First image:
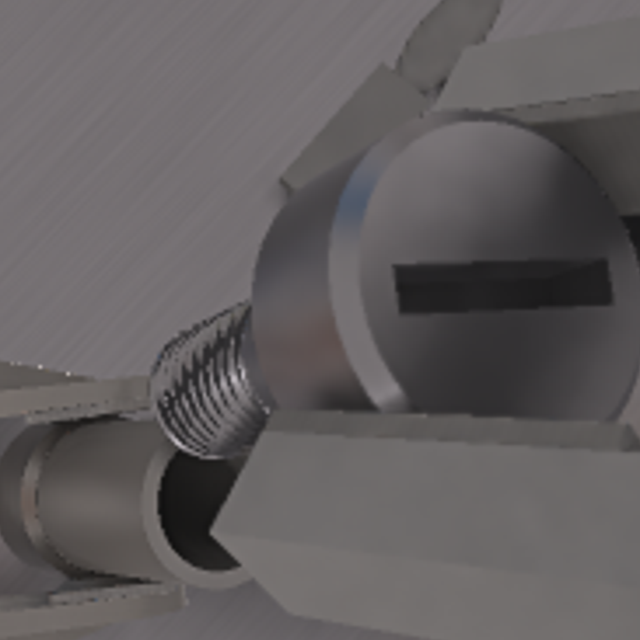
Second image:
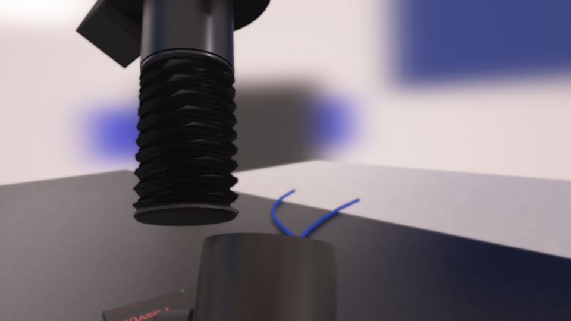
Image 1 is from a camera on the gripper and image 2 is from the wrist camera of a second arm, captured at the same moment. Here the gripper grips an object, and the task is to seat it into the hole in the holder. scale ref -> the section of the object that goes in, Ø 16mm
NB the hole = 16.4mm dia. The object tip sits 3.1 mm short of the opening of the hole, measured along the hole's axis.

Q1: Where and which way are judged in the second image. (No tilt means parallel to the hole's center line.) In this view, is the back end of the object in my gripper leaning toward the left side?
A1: Yes
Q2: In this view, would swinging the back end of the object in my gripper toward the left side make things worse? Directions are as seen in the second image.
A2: Yes
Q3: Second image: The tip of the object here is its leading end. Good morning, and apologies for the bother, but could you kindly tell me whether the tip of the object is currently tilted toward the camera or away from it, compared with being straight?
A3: Away
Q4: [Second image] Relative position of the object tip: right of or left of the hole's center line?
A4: left
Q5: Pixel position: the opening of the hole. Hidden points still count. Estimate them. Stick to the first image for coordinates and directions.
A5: (218, 502)
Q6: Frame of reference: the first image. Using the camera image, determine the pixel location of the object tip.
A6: (209, 393)
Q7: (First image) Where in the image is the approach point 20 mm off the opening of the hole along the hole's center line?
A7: (316, 506)
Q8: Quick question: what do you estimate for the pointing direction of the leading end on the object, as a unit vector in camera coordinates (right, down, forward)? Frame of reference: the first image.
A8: [-0.39, 0.18, 0.90]
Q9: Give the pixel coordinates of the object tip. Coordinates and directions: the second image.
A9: (187, 219)
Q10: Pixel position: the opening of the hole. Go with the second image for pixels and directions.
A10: (270, 246)
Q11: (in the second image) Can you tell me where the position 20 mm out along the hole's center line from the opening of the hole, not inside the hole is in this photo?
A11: (278, 129)
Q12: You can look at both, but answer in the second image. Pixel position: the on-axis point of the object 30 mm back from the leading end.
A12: (188, 45)
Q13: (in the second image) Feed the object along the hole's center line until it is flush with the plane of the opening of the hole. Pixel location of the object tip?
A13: (184, 239)
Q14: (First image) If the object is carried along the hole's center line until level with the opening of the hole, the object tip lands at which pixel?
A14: (195, 394)
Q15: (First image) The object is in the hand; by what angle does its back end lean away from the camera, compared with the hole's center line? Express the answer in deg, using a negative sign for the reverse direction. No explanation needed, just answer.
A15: -6
